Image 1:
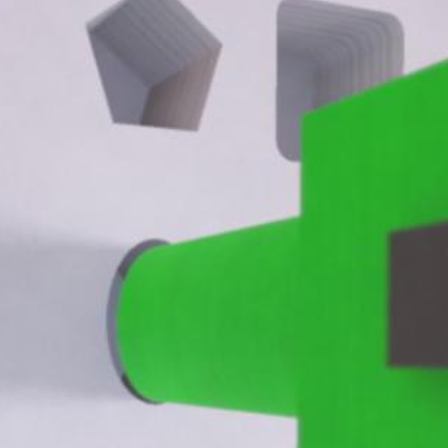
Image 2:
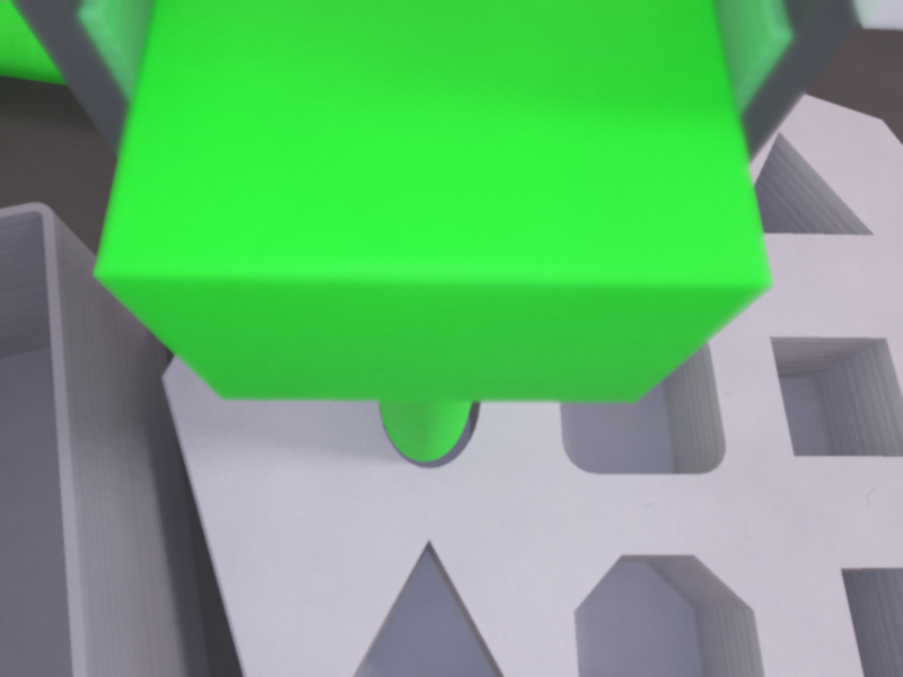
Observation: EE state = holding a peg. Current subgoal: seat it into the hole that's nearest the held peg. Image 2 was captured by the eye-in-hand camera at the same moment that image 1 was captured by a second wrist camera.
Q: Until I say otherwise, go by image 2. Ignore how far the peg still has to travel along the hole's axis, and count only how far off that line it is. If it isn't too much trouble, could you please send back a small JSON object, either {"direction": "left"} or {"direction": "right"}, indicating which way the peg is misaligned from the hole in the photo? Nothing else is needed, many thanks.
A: {"direction": "left"}
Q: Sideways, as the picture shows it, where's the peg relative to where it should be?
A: Too far left
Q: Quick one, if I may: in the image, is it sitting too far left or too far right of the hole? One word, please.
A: left
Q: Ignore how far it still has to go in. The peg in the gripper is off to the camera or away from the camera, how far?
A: To the camera, 1.0 mm.
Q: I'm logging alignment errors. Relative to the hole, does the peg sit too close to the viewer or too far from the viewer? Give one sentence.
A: It sits too close to the viewer.
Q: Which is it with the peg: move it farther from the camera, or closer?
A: Move it farther from the camera, 1.0 mm.
